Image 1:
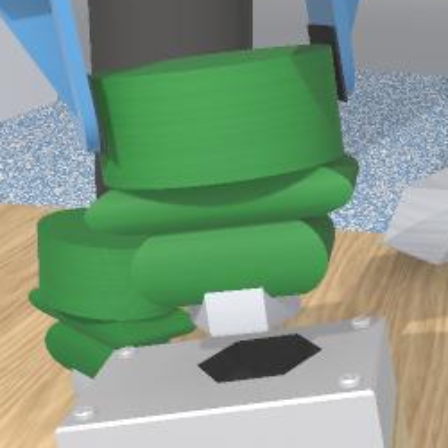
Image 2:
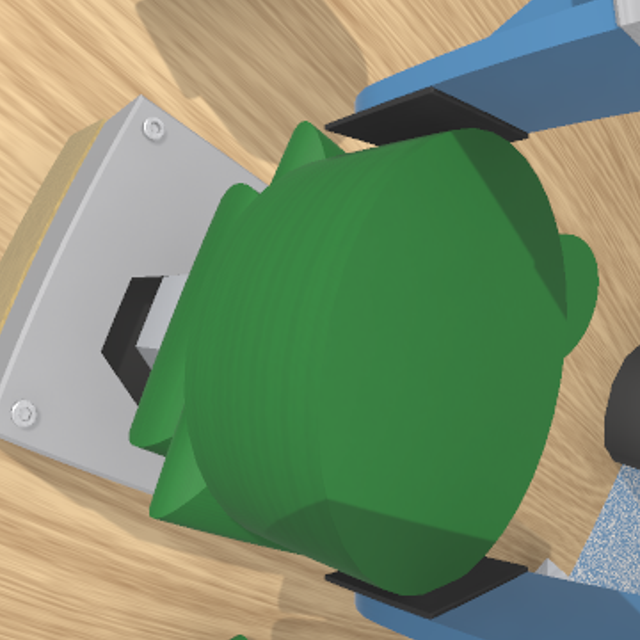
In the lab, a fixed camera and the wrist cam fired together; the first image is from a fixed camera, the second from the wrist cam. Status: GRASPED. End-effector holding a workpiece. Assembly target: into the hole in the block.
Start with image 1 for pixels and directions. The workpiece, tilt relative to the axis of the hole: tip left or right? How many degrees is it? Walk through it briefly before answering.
Tip at [246, 319]
50 mm back along its center line: [214, 103]
If it were straight, that would be at [204, 105]
The difference has a component of 10.8 px right
At about 4.59 px/mm, that's 10.8 / 4.59 = 2.4 mm
Its back end leans asin(2.4 / 50) = 3° that way, so its tip points left
Answer: 3 deg left
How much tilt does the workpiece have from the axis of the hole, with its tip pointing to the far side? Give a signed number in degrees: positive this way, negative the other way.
-1
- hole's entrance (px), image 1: [259, 357]
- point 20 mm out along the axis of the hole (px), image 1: [243, 275]
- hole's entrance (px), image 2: [172, 343]
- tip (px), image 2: [197, 336]
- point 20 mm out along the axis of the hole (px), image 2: [226, 342]
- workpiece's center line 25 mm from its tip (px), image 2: [281, 342]
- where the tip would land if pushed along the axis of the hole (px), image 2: [173, 337]
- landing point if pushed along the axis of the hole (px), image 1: [254, 358]
